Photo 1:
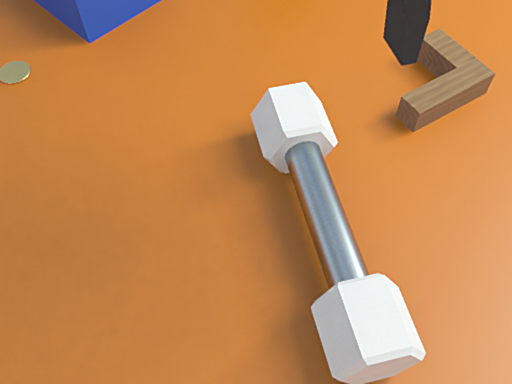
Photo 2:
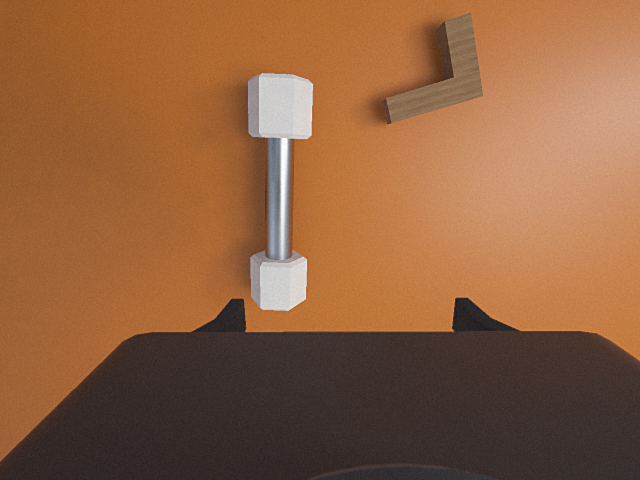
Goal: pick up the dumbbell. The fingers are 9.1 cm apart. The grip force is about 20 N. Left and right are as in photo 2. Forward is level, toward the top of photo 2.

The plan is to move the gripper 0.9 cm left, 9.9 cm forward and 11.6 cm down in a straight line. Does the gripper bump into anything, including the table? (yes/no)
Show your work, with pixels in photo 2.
Path of the gripper's tip: (348, 314) to (327, 102)
Height above the table: 17.4 cm to 5.8 cm
Nothing is in the way.
Answer: no
